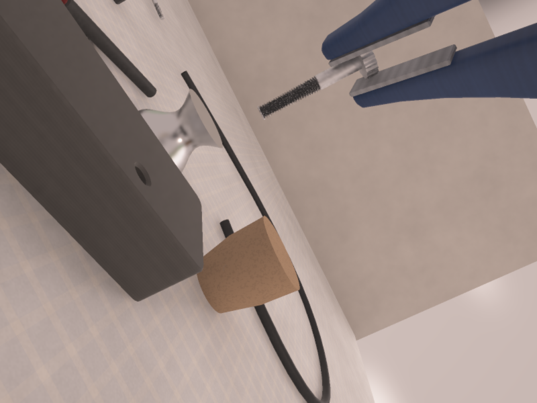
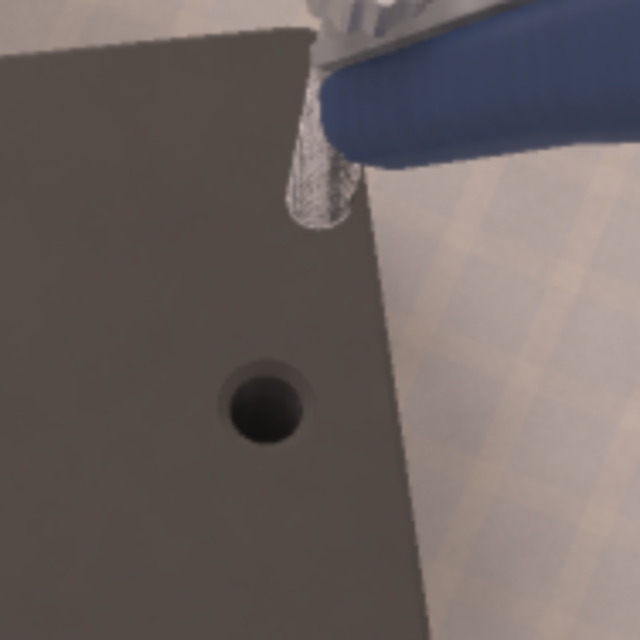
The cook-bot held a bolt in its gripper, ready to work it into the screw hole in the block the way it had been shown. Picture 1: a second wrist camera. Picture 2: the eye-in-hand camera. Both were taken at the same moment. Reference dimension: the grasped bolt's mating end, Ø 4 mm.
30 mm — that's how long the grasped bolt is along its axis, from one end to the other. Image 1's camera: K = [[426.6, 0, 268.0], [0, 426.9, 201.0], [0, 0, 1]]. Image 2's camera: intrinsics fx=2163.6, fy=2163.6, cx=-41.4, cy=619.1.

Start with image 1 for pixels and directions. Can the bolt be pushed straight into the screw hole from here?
Yes. It's lined up and straight, so guide it straight in.
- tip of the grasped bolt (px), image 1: (260, 113)
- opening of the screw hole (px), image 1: (143, 174)
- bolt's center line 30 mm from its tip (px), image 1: (368, 56)
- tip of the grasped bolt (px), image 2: (318, 200)
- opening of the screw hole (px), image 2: (266, 405)
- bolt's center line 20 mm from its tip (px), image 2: (358, 28)
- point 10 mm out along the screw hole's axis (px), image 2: (278, 356)
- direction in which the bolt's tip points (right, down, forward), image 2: [0.06, 0.25, 0.97]
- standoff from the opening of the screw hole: 35.1 mm
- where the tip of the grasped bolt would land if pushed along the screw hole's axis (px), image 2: (270, 406)
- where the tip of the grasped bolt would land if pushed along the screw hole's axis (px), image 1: (142, 174)
